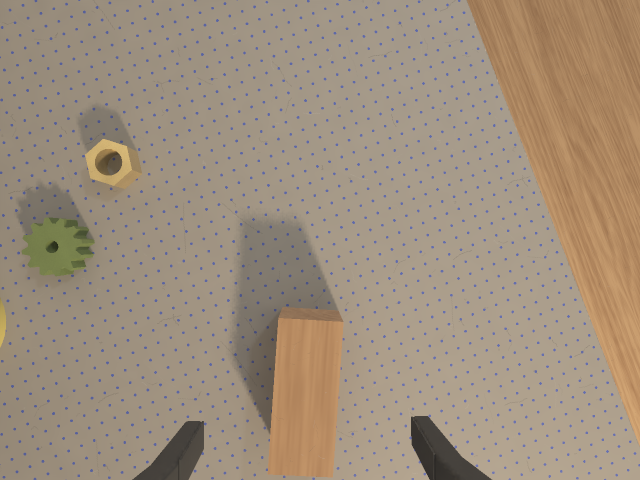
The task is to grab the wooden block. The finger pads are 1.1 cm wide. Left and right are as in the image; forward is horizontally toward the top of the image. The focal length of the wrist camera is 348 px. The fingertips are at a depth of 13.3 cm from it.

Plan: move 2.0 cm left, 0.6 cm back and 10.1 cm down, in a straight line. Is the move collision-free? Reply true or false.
true
